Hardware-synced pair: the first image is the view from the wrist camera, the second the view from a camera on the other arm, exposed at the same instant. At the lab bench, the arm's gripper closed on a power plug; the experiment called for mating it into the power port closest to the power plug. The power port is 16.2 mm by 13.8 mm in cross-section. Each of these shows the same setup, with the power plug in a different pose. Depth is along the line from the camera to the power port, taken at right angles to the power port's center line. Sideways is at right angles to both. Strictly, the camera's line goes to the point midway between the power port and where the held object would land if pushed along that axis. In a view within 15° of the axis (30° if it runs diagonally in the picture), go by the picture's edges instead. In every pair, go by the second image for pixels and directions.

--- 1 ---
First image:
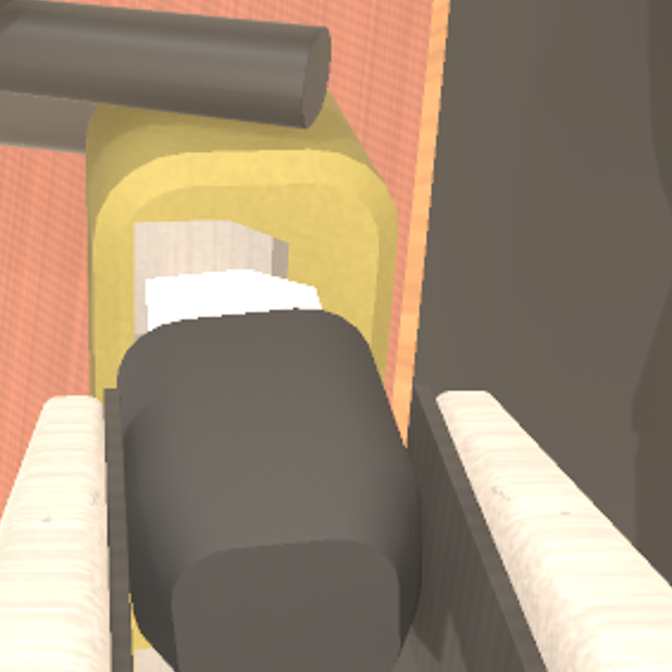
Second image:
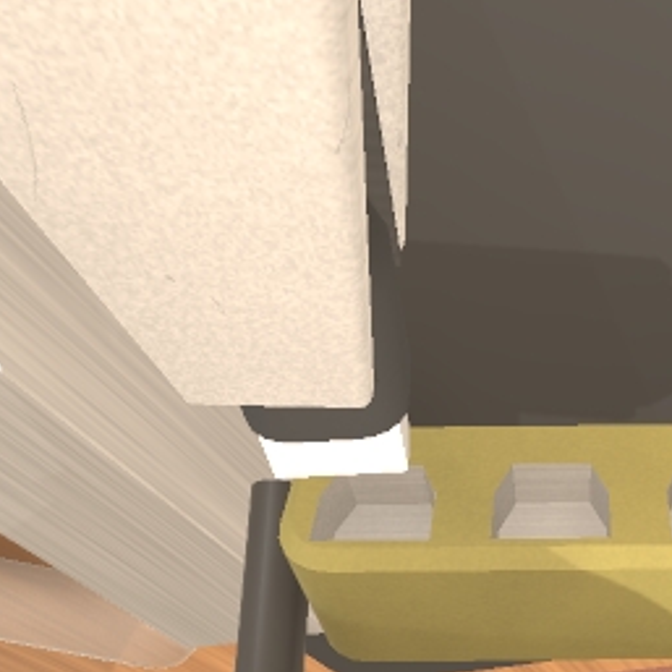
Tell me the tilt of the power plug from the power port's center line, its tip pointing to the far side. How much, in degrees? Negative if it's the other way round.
+2
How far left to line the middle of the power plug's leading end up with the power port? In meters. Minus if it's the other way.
-0.0011
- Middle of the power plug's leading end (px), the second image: (346, 436)

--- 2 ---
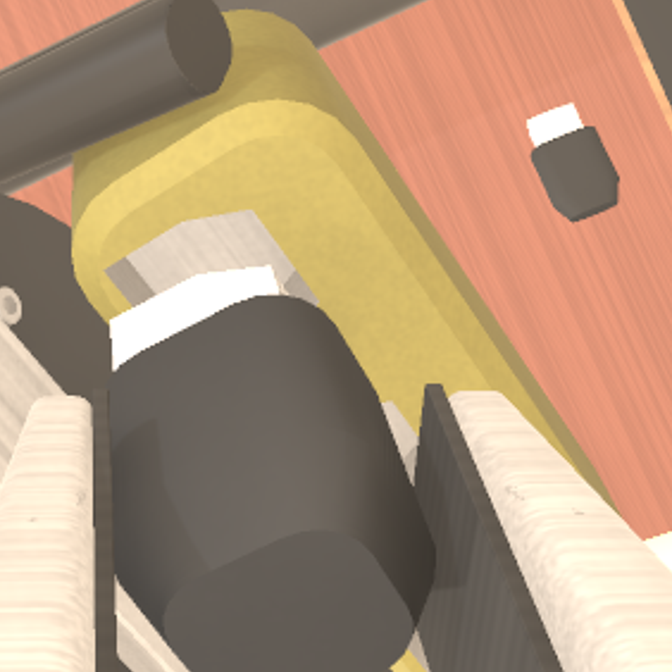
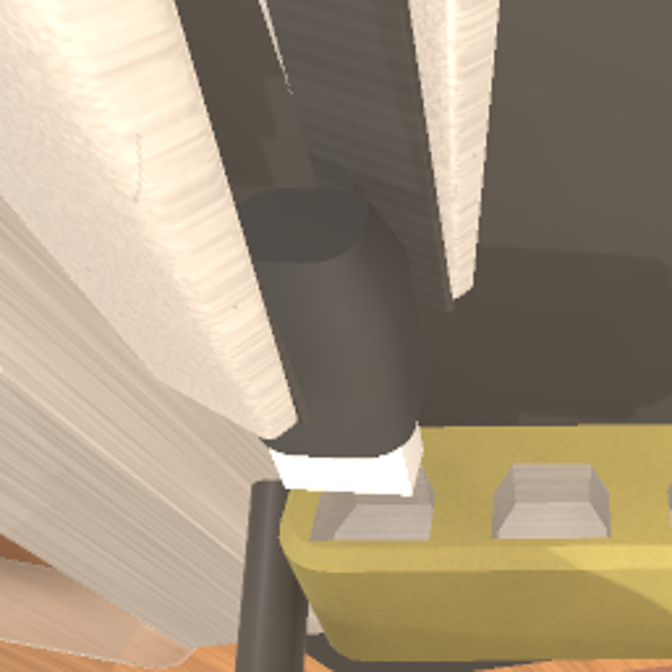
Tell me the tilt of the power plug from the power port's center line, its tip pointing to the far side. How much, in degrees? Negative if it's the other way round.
0
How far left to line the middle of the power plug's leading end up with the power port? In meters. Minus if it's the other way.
0.0000
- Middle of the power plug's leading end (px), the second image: (361, 455)

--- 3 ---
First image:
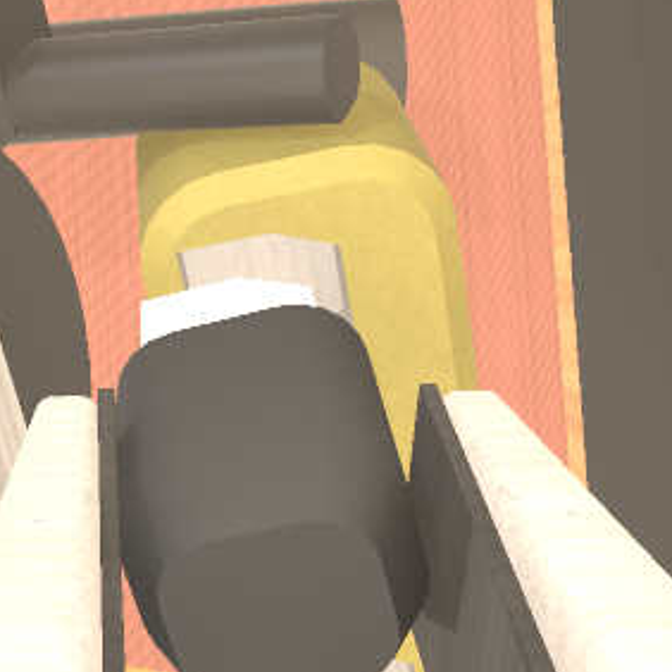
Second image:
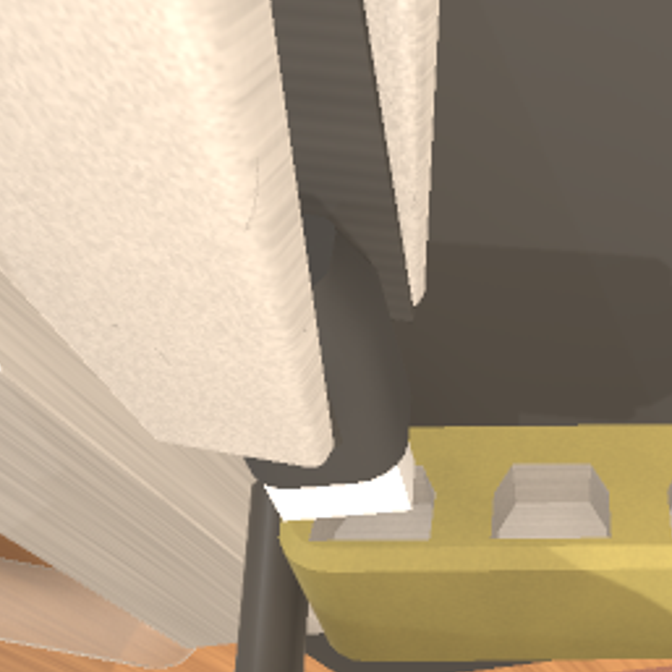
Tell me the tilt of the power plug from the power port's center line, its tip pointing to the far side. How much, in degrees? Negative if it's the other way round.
0
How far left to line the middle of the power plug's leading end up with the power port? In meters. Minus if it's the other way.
-0.0019
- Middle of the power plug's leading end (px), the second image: (353, 476)
